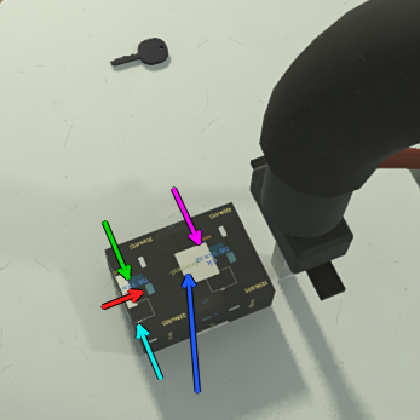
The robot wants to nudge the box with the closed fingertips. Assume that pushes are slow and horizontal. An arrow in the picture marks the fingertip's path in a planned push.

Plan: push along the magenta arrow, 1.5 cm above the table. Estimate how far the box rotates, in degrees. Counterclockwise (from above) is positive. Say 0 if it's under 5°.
-8
